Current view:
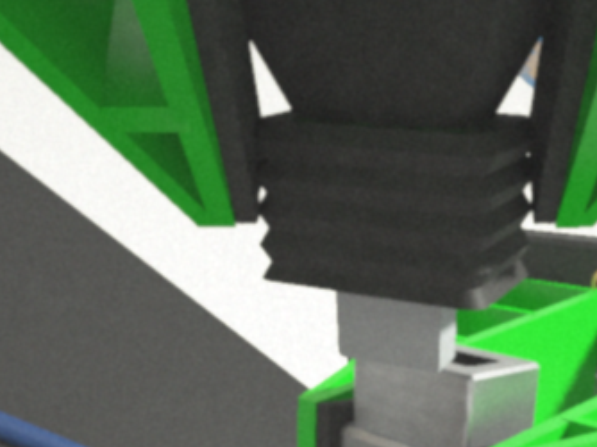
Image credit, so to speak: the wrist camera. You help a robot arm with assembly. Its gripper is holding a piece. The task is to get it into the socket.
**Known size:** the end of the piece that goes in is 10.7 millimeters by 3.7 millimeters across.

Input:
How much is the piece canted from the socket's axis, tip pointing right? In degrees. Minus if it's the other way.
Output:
1
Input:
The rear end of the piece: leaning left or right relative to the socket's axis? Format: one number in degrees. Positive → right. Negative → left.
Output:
-1
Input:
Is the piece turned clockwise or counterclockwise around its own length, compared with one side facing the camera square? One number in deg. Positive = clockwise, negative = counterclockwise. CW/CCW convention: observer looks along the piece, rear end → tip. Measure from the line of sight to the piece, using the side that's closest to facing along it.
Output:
26
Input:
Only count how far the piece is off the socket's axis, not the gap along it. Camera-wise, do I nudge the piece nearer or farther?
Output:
farther
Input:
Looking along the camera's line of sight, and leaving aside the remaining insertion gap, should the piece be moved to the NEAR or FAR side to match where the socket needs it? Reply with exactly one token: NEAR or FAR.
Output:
FAR
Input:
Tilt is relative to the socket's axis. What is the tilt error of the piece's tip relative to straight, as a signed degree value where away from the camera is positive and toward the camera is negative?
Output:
+9°
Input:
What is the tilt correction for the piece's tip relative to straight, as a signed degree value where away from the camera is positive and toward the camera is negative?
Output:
-9°
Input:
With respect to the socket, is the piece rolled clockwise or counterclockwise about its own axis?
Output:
Counterclockwise
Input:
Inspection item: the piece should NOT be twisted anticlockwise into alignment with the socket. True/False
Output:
True
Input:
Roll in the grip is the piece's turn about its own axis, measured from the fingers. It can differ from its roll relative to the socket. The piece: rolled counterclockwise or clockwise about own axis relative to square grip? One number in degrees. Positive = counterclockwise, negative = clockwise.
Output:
-26
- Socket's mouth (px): x=444, y=354
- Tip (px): x=395, y=358
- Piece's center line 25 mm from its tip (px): x=395, y=47
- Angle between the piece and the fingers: 34 degrees
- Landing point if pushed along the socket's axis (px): x=395, y=376
